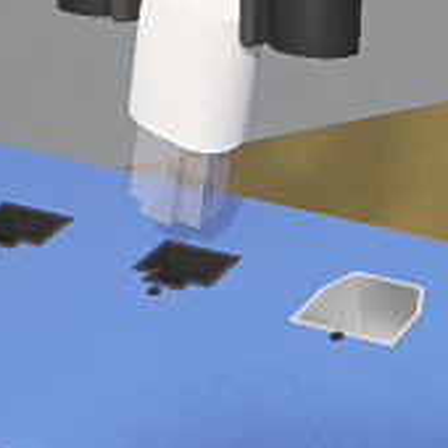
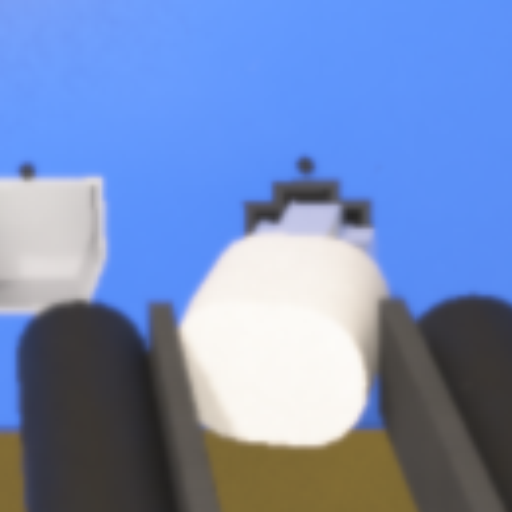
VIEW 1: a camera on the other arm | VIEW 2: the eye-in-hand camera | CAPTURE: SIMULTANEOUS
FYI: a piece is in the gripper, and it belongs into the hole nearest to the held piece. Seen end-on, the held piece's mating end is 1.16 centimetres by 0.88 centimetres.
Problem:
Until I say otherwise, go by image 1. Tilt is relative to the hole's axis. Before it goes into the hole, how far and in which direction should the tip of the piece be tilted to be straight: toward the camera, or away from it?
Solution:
11° toward the camera

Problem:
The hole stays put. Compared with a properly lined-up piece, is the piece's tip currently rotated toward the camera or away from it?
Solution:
The tip is rotated 11° away from the camera.

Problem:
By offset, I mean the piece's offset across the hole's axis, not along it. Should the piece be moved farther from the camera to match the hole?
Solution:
Yes

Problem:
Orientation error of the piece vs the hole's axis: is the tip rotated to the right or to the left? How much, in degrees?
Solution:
14° left

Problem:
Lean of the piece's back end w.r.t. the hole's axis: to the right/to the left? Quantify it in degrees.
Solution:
14° right

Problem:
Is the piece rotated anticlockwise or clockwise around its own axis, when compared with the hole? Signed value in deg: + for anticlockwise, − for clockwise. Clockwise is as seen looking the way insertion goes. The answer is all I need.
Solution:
0

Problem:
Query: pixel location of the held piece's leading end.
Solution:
[176, 202]

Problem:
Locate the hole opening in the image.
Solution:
[186, 263]

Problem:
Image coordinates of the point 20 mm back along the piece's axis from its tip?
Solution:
[192, 93]

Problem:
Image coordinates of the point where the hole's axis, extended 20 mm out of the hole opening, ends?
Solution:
[165, 149]

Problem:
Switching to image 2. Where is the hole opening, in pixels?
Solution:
[309, 240]

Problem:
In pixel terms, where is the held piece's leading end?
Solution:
[319, 256]

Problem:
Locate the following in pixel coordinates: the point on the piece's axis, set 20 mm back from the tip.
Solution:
[293, 312]

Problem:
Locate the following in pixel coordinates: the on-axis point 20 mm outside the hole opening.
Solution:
[348, 290]

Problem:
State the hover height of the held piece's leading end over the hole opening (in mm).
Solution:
12

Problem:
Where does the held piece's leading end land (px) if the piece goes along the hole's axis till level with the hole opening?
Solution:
[297, 229]

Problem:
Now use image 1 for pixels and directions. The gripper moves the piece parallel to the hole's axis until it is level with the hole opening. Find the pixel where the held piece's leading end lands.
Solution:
[188, 269]
